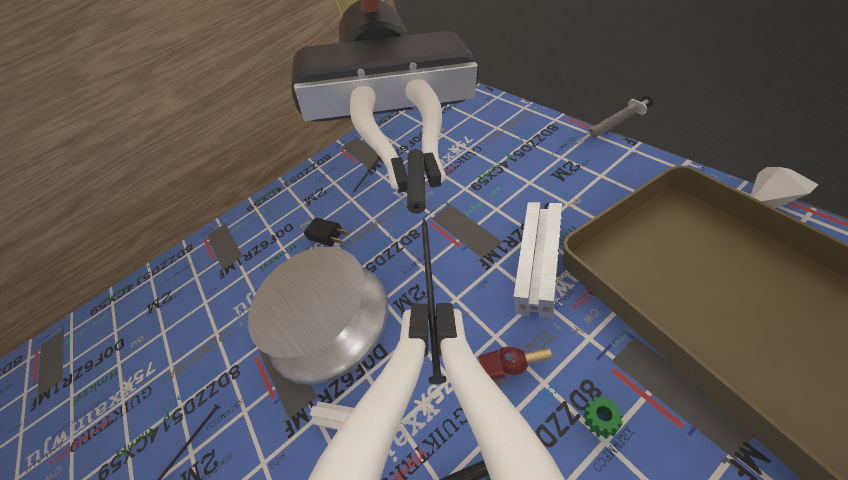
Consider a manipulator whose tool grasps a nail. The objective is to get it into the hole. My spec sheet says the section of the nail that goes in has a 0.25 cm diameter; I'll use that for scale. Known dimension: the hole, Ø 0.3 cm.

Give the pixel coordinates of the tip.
(423, 218)
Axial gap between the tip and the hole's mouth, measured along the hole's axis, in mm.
11.9 mm
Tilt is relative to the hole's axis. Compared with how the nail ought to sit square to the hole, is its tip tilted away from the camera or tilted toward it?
Toward it
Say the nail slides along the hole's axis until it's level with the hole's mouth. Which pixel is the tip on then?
(423, 199)
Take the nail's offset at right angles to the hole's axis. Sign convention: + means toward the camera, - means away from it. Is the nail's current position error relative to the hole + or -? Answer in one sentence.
The error is +.
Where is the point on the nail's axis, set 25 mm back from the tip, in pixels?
(427, 266)
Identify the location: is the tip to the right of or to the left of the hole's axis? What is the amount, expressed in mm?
3.2 mm right
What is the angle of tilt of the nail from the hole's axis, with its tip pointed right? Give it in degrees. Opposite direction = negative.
-2.2
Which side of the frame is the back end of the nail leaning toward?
Right
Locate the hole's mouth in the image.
(416, 207)
